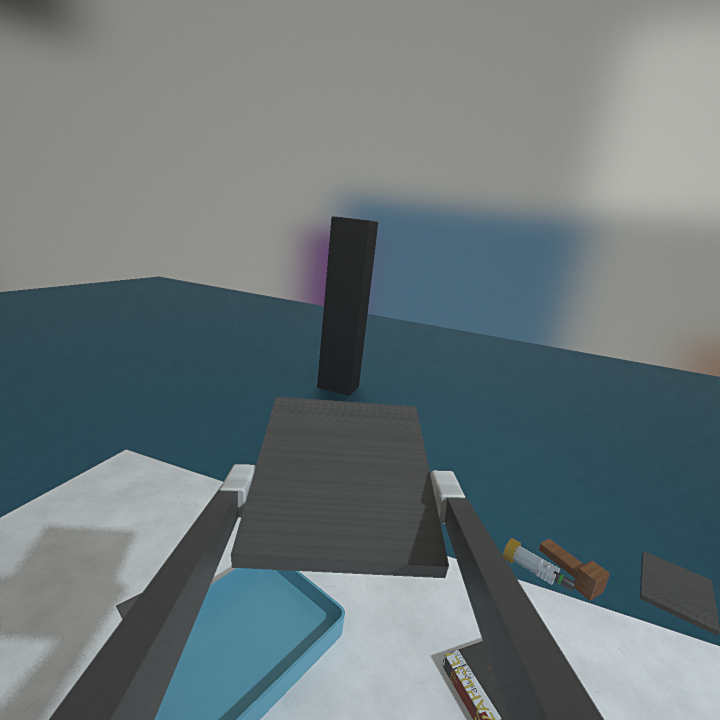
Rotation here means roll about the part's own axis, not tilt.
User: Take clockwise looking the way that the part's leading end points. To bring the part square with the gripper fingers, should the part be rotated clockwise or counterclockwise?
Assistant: counterclockwise
